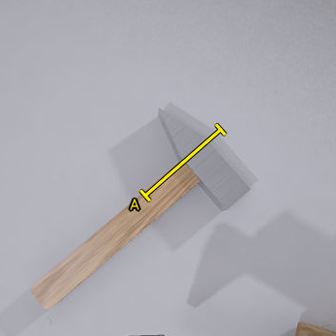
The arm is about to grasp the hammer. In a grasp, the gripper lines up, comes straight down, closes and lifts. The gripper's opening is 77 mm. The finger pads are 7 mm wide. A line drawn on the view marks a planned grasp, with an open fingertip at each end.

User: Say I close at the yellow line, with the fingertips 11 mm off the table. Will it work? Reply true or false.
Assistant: false
